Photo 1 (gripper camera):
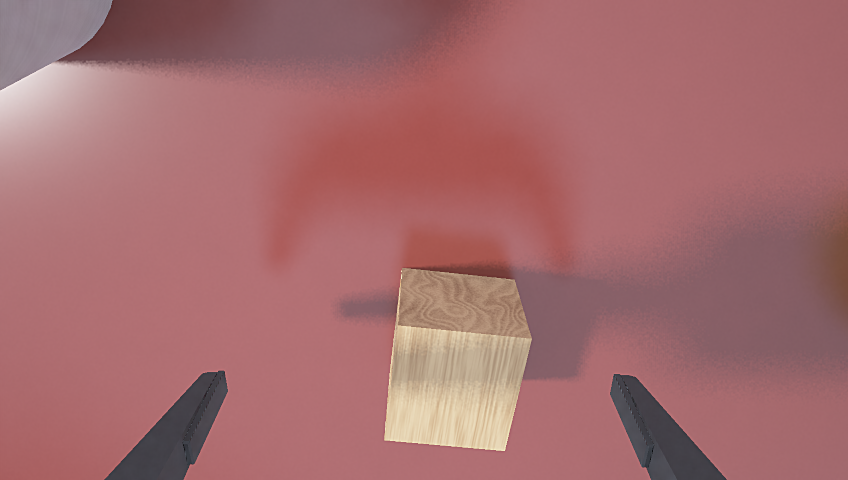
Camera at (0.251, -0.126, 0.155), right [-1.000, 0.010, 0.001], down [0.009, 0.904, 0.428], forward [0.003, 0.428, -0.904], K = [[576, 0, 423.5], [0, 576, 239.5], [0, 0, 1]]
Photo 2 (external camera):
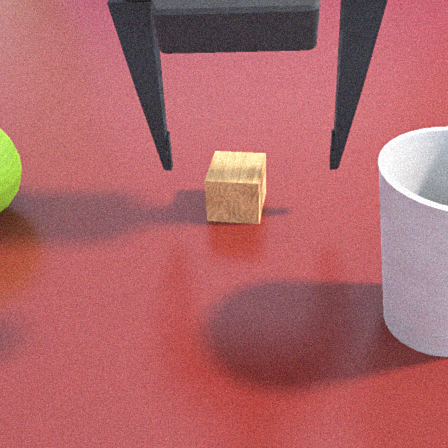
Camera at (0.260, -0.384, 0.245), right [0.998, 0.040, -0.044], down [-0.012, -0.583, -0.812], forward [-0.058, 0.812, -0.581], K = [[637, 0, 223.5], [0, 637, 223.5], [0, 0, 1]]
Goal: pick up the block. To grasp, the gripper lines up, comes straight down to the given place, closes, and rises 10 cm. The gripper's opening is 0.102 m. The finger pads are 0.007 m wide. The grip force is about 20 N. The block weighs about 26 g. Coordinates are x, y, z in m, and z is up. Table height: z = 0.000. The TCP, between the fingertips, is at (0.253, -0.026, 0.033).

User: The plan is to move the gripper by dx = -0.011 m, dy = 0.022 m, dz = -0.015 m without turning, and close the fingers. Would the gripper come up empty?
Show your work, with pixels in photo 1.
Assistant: Open fingertips: (289, 404) and (623, 407)
Their height above the table: 0.018 m
Way in: clear.
The fingers overlap it by 0.013 m from their tips.
Width at the pads: 0.034 m
Once gripped, the pads press on it head-on.
Weight: about 26 g
Center of mass: (451, 356), 0.018 m horizontally from the middle of where it's gripped
The pads can hold that.
Answer: No.
